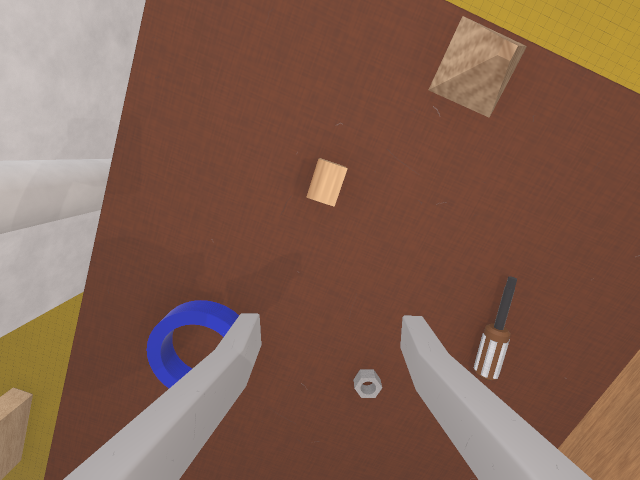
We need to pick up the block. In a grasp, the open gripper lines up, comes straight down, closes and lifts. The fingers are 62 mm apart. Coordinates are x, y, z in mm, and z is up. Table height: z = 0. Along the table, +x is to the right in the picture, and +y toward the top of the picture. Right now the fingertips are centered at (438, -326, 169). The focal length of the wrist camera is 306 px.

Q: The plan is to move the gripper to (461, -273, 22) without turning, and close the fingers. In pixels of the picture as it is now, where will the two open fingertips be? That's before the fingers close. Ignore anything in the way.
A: (322, 181) and (395, 181)

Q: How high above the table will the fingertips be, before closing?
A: 22 mm

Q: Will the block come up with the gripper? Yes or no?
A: No

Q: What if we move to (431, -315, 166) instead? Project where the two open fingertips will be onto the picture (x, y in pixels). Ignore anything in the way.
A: (245, 305) and (386, 307)

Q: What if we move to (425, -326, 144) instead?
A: (247, 303) and (366, 305)
